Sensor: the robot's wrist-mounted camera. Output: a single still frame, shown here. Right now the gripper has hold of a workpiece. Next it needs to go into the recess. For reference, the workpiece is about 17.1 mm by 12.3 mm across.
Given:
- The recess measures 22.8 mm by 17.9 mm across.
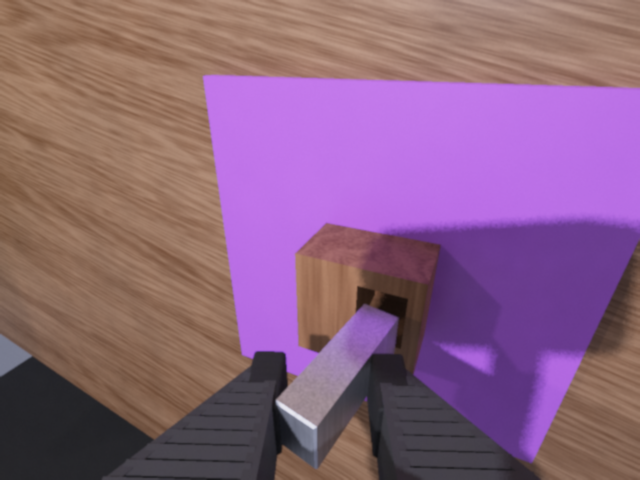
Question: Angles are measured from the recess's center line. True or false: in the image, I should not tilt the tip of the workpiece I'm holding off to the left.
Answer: False

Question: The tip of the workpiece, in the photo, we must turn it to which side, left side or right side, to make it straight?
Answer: left

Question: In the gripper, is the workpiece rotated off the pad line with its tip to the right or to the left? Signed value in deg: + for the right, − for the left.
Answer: +33

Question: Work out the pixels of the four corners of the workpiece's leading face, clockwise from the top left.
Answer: (366, 304), (397, 317), (392, 353), (364, 339)

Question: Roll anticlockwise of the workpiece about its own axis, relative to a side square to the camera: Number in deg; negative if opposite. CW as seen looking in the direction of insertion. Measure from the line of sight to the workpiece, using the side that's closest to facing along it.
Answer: +23

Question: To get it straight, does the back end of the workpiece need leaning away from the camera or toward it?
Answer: Toward the camera

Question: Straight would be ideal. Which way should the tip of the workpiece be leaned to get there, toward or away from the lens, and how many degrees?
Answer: Away from the lens, 4°

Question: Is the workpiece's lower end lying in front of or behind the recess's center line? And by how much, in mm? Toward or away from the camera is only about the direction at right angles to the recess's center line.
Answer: 1.1 mm in front

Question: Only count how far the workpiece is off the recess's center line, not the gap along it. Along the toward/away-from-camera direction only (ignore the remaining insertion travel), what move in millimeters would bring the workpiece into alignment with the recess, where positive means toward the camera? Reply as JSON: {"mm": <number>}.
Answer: {"mm": -1.1}

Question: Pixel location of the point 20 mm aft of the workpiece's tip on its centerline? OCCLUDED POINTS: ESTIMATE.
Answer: (349, 368)

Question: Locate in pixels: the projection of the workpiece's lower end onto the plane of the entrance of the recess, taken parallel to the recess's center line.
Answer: (384, 318)

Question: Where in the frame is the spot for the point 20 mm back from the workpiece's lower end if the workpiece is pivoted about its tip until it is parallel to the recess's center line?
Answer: (361, 372)

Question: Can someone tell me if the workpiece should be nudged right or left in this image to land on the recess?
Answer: It should be nudged left.

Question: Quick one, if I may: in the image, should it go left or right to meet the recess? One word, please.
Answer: left

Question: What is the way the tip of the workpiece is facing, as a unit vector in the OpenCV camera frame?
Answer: [0.58, -0.40, 0.71]

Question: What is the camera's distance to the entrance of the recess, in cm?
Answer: 13.1 cm

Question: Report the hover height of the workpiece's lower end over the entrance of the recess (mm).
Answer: 6.4

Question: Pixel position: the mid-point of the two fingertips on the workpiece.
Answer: (327, 375)

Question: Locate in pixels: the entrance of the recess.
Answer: (379, 318)
